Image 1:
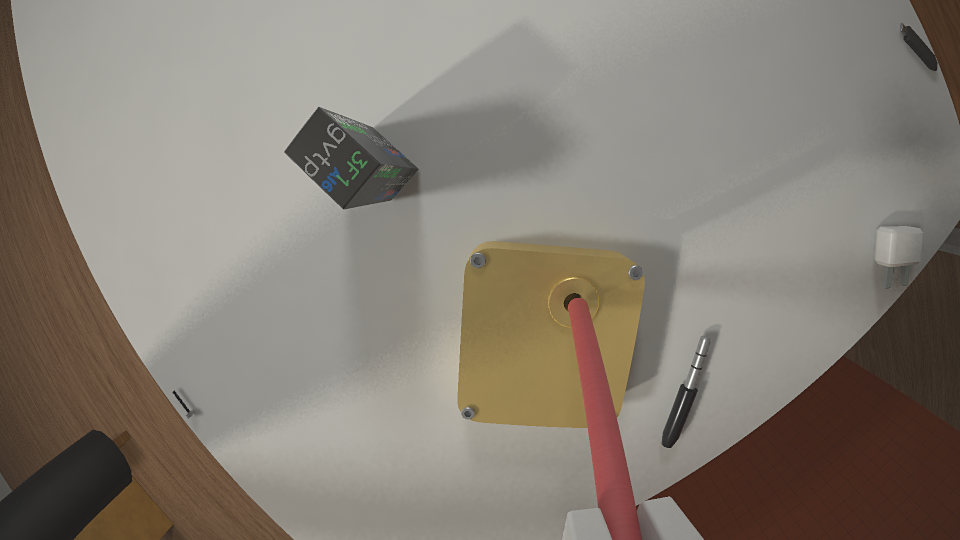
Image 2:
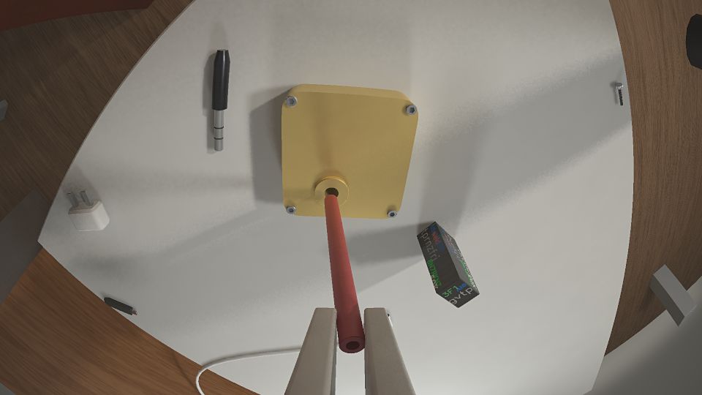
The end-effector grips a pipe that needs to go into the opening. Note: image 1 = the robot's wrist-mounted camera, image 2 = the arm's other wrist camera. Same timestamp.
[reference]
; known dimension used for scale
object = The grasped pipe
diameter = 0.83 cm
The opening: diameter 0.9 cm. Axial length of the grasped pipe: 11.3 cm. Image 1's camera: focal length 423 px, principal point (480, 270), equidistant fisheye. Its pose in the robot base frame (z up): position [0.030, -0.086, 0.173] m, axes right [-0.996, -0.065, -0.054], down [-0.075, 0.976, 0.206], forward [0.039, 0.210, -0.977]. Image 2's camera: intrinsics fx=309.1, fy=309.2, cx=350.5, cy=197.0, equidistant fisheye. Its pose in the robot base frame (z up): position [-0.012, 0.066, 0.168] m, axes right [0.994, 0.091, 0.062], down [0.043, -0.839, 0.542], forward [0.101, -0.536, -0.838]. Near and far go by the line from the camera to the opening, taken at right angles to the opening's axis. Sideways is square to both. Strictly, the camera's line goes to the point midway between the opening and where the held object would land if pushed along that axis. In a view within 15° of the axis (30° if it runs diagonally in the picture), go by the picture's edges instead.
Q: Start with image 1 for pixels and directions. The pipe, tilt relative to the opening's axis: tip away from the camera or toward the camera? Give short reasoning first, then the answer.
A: If it were straight, the pipe would be seen about 20° from end-on
It's seen about 28° from end-on
Its tail end leans 28 - 20 = 8° away from the camera, so its tip points toward the camera
So: toward

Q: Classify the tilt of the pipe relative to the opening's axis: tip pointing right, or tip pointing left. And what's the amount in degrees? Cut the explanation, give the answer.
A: right, 8°

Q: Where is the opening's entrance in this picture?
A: (574, 303)

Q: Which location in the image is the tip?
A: (578, 306)

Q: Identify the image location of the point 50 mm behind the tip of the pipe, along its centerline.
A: (594, 381)

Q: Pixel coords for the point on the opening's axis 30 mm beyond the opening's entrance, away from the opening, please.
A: (587, 326)

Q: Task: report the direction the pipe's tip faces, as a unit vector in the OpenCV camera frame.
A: [0.10, -0.38, 0.92]

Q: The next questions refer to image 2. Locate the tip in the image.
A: (330, 200)

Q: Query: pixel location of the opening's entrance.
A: (331, 193)

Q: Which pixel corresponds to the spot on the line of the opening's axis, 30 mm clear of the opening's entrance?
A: (332, 222)

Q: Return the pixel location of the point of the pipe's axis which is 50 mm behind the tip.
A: (336, 241)

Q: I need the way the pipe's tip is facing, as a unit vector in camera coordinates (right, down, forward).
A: [-0.11, -0.38, 0.92]

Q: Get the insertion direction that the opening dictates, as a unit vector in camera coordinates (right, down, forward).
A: [-0.06, -0.54, 0.84]

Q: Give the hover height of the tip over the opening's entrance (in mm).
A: 7.4 mm

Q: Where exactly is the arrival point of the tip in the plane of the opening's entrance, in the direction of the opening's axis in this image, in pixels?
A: (330, 194)

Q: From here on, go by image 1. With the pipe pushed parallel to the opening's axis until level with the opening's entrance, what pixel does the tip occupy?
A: (575, 301)

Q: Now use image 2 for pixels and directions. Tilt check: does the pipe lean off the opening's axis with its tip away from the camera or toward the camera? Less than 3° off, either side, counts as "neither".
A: away
